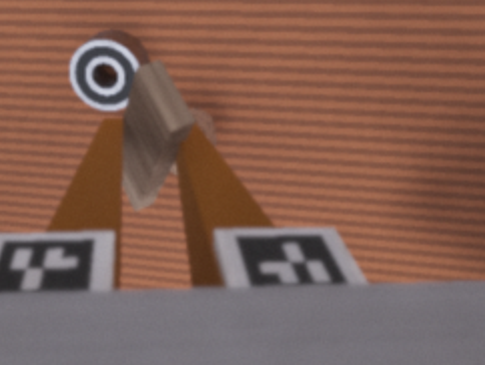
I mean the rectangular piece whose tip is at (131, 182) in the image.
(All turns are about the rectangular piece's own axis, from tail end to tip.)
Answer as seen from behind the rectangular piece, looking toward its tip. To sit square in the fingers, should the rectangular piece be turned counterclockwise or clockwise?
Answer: clockwise
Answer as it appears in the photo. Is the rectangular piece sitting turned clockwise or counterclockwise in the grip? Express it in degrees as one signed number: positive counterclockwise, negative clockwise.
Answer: 26
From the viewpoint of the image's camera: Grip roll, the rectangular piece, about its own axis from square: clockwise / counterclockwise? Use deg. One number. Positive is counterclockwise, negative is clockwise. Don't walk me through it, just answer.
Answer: 26
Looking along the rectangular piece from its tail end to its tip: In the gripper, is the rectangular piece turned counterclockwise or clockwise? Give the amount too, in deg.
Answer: counterclockwise, 26°
